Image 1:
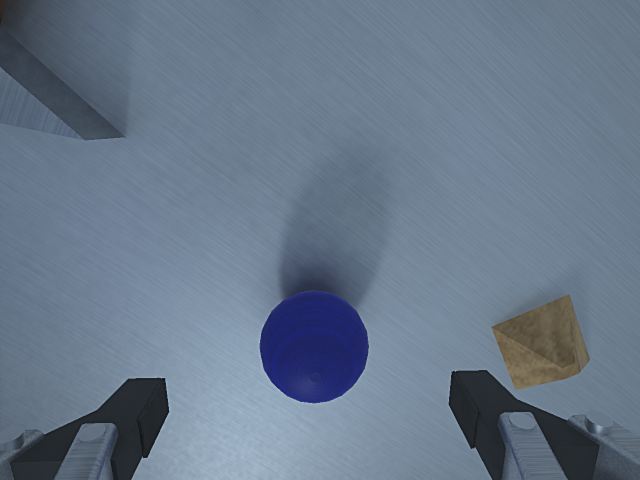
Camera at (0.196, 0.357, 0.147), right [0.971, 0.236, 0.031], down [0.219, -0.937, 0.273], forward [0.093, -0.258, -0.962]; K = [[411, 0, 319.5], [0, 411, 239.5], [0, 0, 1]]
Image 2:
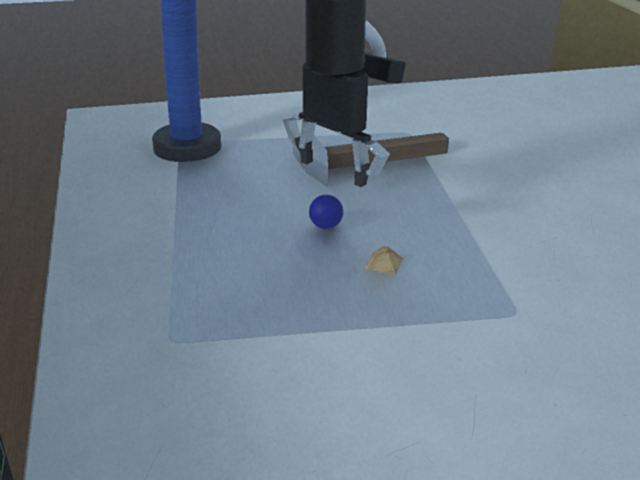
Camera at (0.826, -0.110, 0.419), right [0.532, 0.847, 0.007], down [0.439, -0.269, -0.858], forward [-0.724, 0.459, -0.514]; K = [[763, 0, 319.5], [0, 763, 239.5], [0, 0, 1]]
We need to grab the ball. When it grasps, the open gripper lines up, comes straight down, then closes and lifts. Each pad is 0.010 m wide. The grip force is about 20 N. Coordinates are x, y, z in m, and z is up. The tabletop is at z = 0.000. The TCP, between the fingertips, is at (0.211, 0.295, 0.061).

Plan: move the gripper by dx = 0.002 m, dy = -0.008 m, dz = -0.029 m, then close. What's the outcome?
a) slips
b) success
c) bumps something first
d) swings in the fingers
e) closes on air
a

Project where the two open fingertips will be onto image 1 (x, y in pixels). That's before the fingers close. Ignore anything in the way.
(201, 359) and (418, 354)

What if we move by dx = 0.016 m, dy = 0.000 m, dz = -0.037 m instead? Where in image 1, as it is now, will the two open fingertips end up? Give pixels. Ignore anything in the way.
(251, 333) and (457, 329)

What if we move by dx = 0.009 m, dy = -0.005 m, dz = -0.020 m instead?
(217, 369) and (450, 364)

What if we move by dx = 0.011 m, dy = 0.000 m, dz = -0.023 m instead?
(230, 352) and (458, 347)
